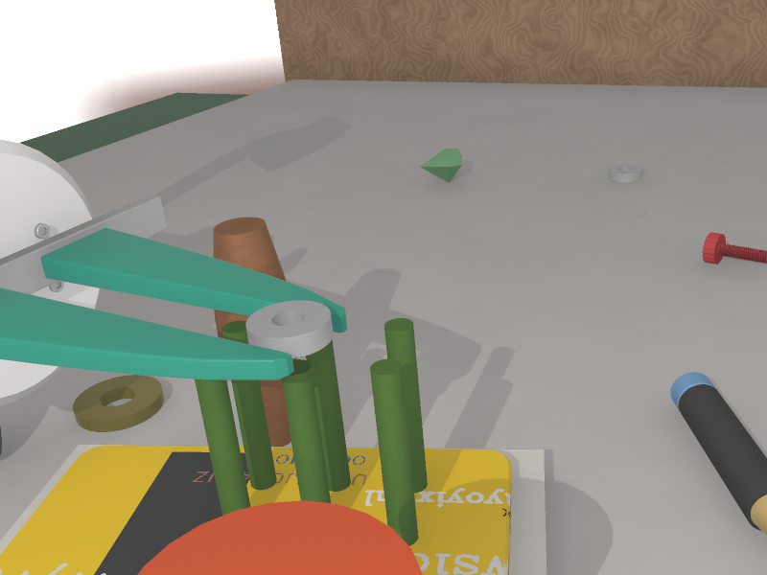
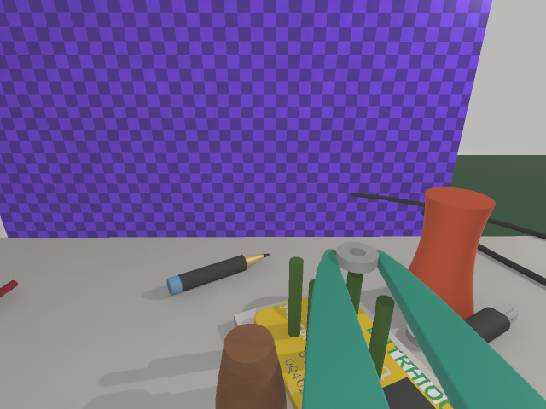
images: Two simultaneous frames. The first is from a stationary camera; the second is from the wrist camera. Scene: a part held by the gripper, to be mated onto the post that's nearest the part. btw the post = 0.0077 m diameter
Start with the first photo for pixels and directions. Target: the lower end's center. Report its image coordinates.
(291,339)

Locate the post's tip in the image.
(295,367)

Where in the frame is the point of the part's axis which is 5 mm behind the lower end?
(288,321)

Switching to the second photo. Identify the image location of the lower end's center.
(356,261)

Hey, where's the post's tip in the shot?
(355,273)

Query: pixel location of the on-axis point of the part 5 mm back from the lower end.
(357,253)

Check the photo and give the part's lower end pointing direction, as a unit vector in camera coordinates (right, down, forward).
[0.00, 0.92, 0.38]

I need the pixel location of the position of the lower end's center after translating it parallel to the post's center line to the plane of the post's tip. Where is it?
(354,274)

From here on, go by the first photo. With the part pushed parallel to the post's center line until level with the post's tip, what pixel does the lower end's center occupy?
(295,366)

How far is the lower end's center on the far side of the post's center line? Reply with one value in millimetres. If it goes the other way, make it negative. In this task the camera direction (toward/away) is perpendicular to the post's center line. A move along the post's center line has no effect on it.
+0.6

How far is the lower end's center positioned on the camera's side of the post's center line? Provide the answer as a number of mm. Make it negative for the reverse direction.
-0.6

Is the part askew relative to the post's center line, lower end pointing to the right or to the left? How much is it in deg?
0°

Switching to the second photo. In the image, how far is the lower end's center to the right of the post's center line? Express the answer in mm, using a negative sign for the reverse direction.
-0.4
